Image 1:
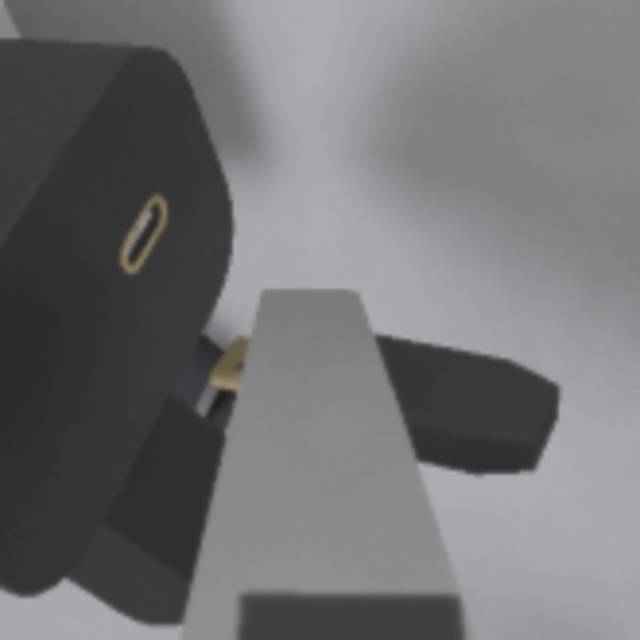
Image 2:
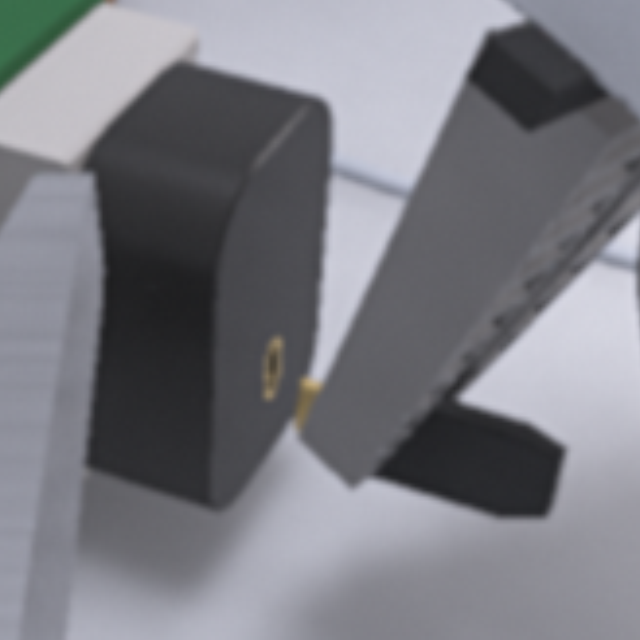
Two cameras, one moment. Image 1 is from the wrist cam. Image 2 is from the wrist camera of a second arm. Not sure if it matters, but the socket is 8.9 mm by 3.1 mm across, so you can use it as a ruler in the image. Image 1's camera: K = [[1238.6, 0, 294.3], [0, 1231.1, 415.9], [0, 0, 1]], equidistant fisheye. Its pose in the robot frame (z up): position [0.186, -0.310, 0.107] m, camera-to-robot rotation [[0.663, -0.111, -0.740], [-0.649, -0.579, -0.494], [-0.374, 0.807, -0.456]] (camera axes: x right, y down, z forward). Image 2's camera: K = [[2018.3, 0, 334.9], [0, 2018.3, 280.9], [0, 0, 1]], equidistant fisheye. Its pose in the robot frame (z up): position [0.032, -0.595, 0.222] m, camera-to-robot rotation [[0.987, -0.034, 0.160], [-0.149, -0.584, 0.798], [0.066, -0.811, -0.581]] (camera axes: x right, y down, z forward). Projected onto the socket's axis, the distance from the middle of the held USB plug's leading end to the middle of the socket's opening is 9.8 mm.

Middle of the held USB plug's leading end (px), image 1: (225, 360)
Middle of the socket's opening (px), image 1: (144, 234)
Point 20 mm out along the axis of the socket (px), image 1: (300, 259)
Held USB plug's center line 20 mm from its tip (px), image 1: (382, 393)
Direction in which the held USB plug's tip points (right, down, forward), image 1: [-0.90, -0.20, 0.38]
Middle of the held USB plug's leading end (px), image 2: (299, 403)
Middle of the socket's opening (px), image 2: (272, 368)
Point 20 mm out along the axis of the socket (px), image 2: (394, 406)
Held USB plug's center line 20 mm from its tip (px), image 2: (428, 444)
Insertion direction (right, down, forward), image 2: [-0.92, -0.27, 0.27]
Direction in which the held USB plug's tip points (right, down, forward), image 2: [-0.92, -0.27, 0.27]
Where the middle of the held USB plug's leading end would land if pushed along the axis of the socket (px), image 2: (237, 384)
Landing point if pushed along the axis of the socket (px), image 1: (154, 345)

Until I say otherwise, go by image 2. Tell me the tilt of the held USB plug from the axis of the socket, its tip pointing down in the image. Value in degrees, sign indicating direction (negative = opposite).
0

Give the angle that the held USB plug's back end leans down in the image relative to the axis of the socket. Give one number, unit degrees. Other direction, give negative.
0

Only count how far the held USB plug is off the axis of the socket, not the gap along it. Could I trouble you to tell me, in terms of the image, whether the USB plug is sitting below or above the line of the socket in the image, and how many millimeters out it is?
Below, 3.7 mm

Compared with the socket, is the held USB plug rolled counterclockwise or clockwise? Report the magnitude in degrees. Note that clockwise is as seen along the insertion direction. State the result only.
16 degrees clockwise

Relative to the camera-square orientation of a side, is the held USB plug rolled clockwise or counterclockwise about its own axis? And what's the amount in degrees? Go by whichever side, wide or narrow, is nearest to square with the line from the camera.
Unclear from this view: somewhere between 9 degrees counterclockwise and 41 degrees counterclockwise. I'd look again from closer, or from another side.

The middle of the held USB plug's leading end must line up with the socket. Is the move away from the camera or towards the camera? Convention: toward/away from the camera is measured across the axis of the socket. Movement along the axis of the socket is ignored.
Away

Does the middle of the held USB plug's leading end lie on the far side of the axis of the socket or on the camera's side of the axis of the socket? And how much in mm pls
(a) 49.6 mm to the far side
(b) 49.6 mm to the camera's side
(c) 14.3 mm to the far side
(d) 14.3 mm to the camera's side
d

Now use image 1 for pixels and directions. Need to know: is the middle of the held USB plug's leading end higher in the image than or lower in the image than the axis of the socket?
Lower
